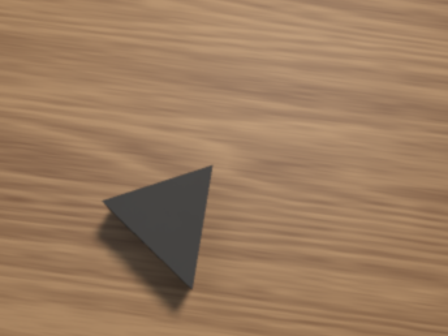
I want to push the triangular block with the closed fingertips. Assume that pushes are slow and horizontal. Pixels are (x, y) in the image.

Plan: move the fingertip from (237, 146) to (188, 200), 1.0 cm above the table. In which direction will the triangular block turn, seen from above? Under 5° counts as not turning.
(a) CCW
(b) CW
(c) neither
c
